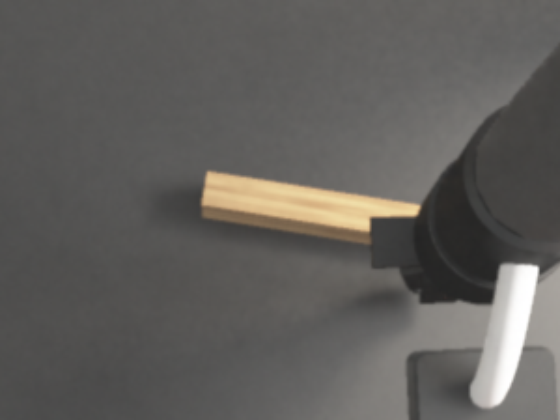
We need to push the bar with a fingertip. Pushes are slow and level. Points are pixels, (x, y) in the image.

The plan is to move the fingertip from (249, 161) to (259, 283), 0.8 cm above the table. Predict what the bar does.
It slides, and turns counterclockwise by about 50° (seen from above).
